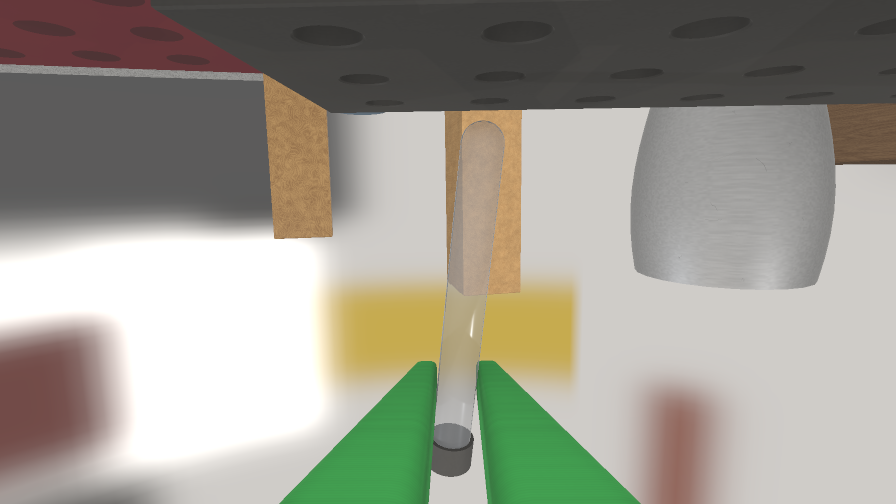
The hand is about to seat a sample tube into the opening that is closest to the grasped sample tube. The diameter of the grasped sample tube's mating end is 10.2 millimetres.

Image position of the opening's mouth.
[499, 77]
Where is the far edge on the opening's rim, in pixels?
[499, 83]
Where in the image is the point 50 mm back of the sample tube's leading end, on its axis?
[463, 326]
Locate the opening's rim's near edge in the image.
[499, 71]
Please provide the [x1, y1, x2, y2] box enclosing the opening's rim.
[474, 71, 524, 83]
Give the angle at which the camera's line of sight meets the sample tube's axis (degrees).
87°
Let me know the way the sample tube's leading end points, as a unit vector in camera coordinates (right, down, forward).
[0.09, -0.97, -0.23]
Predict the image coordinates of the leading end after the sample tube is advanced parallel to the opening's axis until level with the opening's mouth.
[484, 77]
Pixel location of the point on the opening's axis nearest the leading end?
[499, 120]
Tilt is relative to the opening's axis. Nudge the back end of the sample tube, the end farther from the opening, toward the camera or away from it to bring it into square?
Toward the camera
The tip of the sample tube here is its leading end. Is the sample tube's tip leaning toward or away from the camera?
It's leaning toward the camera.
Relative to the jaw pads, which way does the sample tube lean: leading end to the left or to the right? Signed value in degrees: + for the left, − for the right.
-6
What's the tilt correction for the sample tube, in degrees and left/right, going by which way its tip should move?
7° left
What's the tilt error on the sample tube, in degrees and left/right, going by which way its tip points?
7° right
